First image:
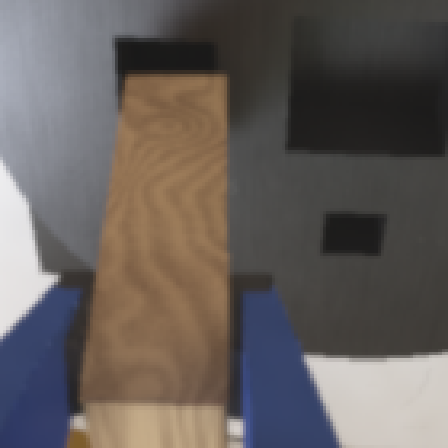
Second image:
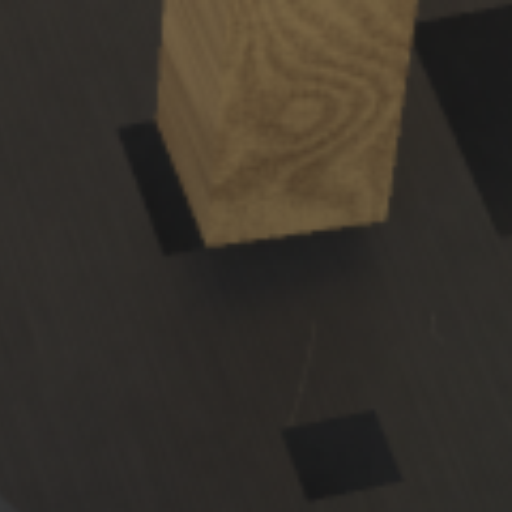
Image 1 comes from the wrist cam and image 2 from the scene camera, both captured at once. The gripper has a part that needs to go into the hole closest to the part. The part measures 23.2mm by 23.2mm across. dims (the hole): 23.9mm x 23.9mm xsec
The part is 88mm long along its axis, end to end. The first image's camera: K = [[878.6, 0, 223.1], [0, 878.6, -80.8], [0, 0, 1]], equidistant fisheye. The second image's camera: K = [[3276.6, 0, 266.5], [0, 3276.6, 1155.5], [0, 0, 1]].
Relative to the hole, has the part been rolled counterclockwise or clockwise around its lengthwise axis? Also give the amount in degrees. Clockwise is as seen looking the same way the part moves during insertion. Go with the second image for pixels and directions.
Counterclockwise, 1°

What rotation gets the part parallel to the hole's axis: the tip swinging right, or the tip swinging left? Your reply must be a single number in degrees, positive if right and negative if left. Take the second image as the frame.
5

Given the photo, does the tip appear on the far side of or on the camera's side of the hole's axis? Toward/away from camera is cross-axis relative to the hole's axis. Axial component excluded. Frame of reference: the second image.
Camera's side

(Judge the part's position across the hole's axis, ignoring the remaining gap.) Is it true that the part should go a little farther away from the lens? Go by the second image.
Yes

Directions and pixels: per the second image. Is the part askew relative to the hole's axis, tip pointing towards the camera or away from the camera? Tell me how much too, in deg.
Towards, 2°
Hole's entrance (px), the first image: [165, 80]
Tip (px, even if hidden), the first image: [178, 112]
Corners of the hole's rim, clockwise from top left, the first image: [113, 36], [215, 42], [215, 122], [119, 115]
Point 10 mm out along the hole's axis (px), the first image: [159, 106]
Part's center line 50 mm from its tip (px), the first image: [167, 271]
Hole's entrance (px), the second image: [230, 173]
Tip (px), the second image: [269, 175]
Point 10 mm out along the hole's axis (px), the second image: [229, 111]
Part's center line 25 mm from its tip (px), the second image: [286, 10]
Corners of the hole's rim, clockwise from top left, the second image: [116, 127], [294, 92], [346, 219], [163, 256]
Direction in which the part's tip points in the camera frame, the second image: [-0.08, 0.53, 0.84]
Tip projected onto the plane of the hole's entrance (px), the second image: [269, 200]
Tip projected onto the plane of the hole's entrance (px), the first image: [180, 101]

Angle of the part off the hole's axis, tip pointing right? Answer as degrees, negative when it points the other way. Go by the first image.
-5
